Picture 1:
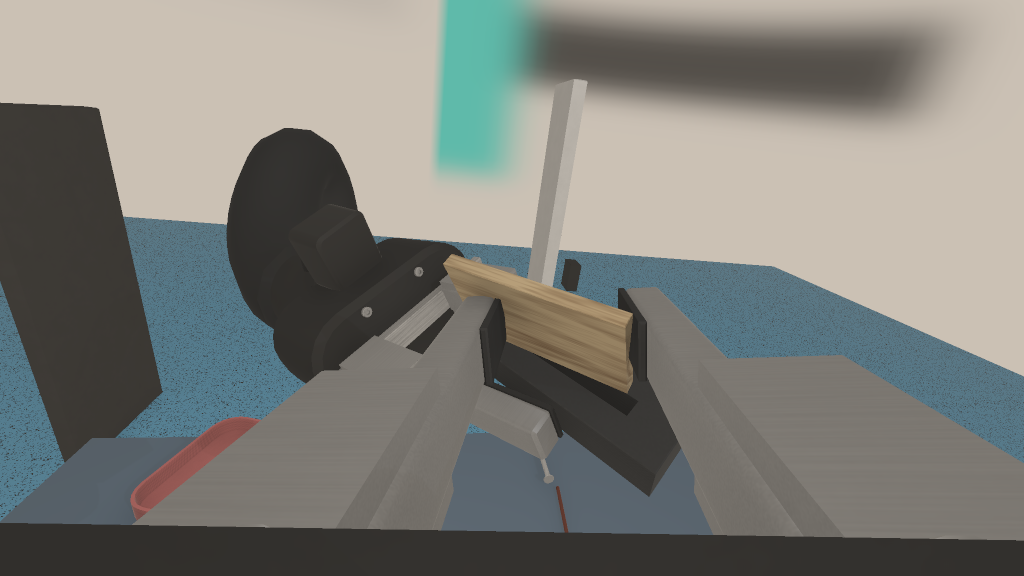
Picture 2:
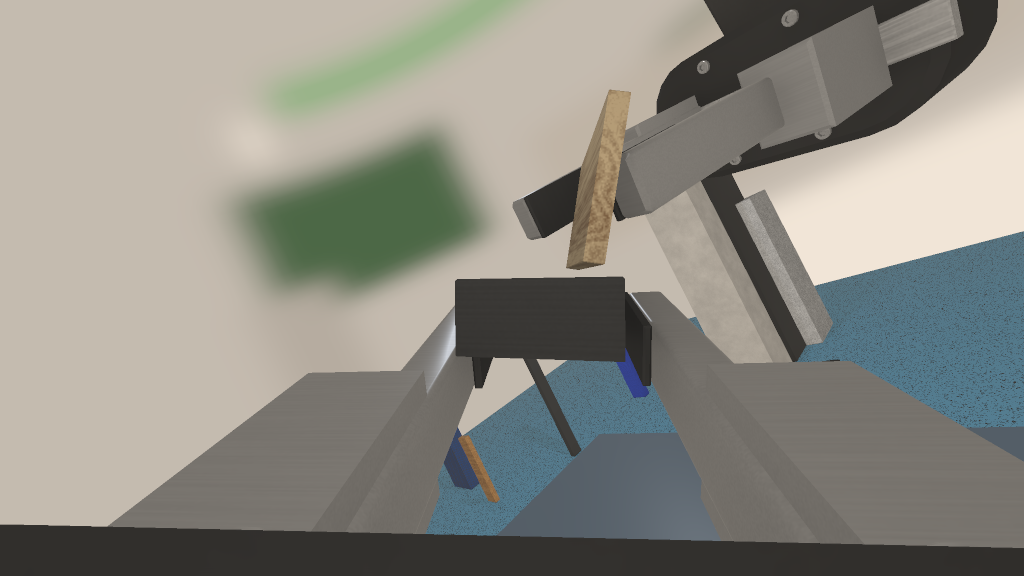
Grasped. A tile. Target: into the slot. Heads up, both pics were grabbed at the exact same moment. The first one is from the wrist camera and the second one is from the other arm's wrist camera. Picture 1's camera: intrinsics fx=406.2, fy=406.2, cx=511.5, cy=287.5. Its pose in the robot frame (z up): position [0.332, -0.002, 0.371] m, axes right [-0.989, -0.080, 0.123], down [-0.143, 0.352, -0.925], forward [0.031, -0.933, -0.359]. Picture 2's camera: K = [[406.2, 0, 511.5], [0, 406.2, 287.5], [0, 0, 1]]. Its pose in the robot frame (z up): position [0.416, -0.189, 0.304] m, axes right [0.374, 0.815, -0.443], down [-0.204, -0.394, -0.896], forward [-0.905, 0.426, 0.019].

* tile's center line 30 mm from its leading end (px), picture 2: (596, 159)
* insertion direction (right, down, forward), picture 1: [0.12, 0.73, 0.68]

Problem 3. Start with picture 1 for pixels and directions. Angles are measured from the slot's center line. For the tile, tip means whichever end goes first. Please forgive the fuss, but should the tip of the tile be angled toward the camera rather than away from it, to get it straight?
Yes

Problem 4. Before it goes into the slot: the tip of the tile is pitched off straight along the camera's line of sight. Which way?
Away from the lens
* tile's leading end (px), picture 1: (547, 352)

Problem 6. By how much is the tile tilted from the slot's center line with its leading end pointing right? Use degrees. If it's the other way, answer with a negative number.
6.1

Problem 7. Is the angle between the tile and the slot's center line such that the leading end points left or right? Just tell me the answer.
right

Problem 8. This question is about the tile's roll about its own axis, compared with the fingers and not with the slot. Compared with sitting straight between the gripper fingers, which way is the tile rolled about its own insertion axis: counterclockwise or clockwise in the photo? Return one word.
clockwise
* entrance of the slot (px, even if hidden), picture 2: (574, 280)
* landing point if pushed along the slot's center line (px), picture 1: (547, 359)
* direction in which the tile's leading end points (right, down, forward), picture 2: [-0.14, 0.99, 0.03]
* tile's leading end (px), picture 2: (580, 266)

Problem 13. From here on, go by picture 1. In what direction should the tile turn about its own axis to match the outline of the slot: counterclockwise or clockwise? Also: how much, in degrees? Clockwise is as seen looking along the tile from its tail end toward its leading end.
clockwise, 10.1 deg

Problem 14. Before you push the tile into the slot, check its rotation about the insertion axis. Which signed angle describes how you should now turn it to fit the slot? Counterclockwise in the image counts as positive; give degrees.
-10.1°
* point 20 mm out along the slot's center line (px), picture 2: (573, 210)
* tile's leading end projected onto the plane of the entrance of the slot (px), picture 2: (580, 280)
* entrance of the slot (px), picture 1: (555, 358)
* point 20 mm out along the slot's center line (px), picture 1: (552, 319)
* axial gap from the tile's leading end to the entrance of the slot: 3.7 mm

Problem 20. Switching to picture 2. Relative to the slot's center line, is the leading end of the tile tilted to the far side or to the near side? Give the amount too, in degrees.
far side, 0.6 deg

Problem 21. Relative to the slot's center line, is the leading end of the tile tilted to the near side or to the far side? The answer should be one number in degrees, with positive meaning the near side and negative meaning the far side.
-0.6
